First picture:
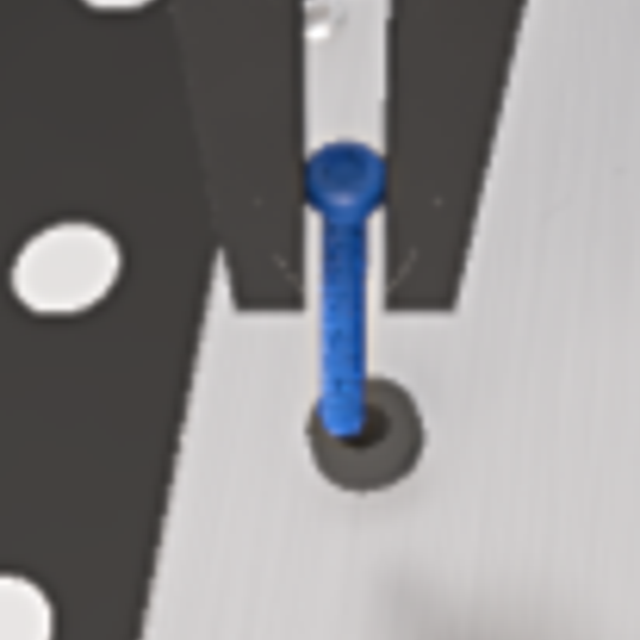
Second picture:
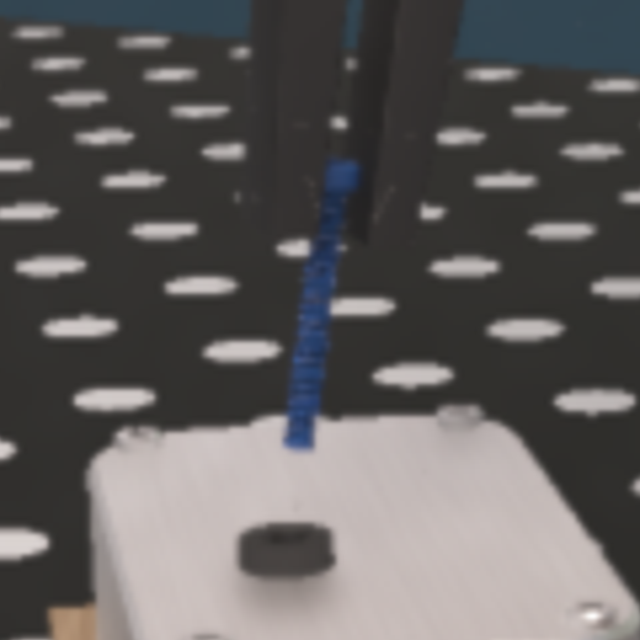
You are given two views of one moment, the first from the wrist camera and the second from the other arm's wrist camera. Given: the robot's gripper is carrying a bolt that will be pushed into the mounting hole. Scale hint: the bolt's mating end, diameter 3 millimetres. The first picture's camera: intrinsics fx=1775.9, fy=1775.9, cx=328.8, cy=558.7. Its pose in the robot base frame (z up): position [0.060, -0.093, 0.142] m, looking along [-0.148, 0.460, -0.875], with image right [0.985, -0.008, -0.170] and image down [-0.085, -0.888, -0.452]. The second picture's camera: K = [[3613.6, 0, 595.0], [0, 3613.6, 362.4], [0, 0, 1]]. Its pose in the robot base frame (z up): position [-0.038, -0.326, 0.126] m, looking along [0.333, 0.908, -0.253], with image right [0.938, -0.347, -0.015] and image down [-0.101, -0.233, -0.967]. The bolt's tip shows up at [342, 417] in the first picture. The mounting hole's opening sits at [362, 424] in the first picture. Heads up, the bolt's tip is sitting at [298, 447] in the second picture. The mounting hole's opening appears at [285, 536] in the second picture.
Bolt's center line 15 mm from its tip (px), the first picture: [344, 284]
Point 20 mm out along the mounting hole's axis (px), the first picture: [315, 265]
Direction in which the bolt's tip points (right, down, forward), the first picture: [0.00, 0.48, 0.88]
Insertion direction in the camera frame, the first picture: [0.17, 0.45, 0.88]
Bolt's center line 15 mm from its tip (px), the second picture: [319, 281]
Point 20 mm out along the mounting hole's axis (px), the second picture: [277, 322]
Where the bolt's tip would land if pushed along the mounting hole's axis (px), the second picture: [302, 553]
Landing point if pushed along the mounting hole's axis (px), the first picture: [364, 487]

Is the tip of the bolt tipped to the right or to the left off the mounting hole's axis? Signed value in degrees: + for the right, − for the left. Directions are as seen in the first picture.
-10

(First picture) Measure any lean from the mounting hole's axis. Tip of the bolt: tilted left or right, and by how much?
Left by 10°

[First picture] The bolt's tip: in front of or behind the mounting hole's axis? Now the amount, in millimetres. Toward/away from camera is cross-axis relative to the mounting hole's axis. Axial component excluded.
5 mm in front

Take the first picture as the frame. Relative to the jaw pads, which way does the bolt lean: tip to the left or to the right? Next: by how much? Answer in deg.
0°
